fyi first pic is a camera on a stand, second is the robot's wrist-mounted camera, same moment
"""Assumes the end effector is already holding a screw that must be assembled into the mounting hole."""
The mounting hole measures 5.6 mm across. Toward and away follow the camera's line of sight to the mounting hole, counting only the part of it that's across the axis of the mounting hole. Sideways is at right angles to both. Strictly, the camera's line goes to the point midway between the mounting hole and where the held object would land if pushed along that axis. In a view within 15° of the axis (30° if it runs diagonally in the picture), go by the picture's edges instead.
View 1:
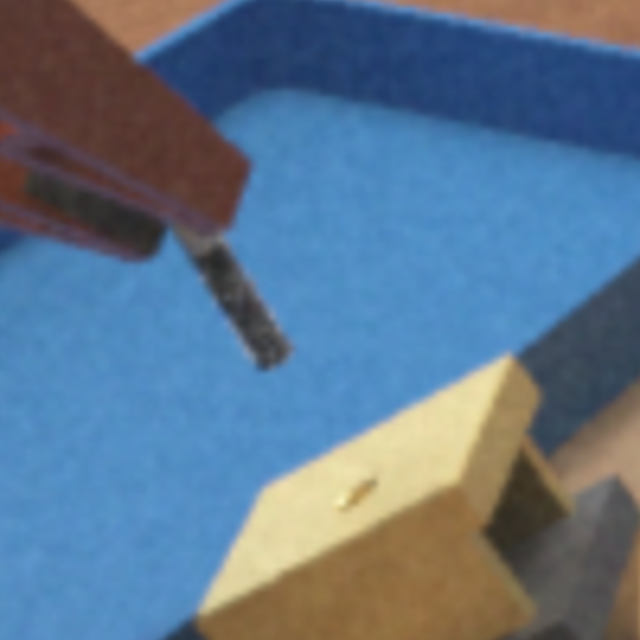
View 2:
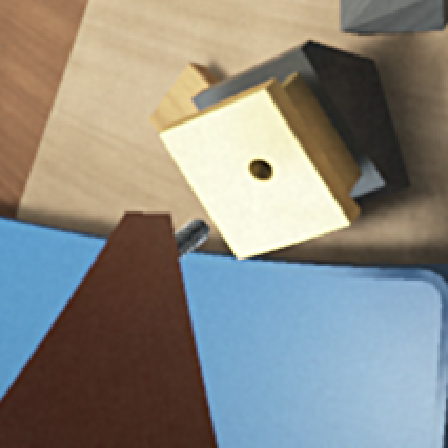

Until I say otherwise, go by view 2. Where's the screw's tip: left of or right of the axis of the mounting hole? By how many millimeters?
1.1 mm left

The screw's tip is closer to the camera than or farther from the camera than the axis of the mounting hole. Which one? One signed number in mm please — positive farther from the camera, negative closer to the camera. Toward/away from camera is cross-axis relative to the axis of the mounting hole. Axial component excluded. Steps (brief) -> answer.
View 2: tip at (200, 228), mounting hole at (261, 170)
View 1: tip at (276, 359), mounting hole at (355, 495)
Let g be the gap along the axis, d the offset away from view 2's camera, and s the offset to the right in view 2
s ≈ -1.1 mm
In view 2 it looks 17.7 mm out along the axis: 0.62 g + 0.79 d = 17.7
In view 1 it looks 17.9 mm out along the axis: 0.96 g + 0.27 d + 0.02 s = 17.9
Solving: g = 15.9 mm, d = 9.9 mm
So: +9.9
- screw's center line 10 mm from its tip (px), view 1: (231, 289)
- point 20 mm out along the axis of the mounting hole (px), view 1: (252, 356)
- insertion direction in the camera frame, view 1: [0.59, 0.76, 0.27]
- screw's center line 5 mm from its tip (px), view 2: (188, 237)
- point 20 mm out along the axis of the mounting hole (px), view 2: (219, 215)
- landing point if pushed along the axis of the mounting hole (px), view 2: (233, 193)
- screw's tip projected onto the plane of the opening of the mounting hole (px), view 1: (354, 465)
